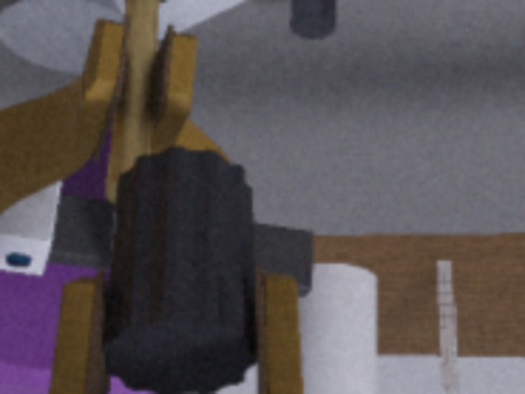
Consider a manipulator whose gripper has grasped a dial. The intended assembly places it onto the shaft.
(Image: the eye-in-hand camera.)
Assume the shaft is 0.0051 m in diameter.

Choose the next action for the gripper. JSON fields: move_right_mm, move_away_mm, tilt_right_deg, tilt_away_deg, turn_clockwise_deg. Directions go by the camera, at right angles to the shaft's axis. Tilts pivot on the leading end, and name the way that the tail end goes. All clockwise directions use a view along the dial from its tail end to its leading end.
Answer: {"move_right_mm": -7.0, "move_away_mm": 1.4, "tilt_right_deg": 0, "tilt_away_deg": 0, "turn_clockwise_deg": 0}
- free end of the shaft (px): x=126, y=193
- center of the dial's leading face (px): x=184, y=190
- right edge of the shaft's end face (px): x=147, y=194
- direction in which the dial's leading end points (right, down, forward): [-0.01, -0.67, 0.74]
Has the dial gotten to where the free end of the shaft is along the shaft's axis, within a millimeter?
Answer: yes
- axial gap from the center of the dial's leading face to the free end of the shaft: 0.1 mm
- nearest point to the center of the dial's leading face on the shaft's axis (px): x=126, y=194
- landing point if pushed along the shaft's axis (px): x=184, y=189
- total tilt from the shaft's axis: 0°
